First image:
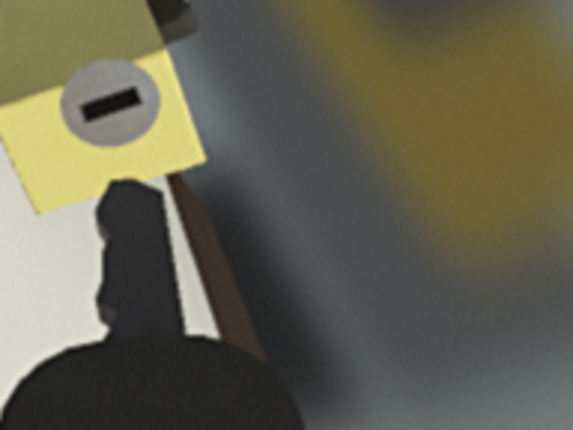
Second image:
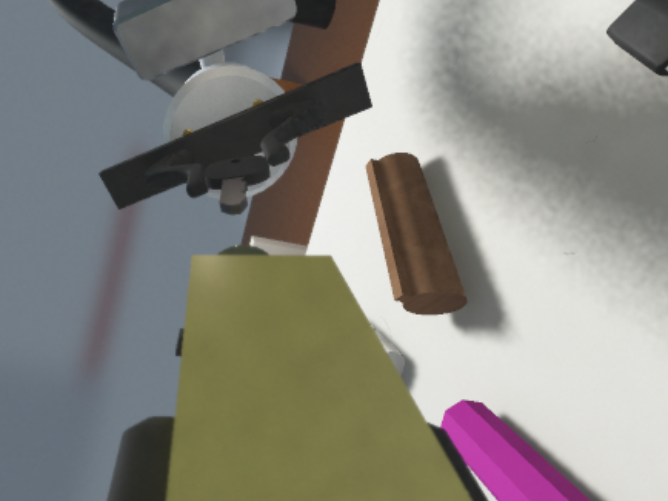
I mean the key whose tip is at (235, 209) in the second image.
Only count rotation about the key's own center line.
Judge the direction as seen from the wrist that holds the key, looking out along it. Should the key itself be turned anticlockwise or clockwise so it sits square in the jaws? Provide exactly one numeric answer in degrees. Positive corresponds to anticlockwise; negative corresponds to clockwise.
-13

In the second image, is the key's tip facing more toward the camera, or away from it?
toward

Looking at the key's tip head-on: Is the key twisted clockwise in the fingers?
yes
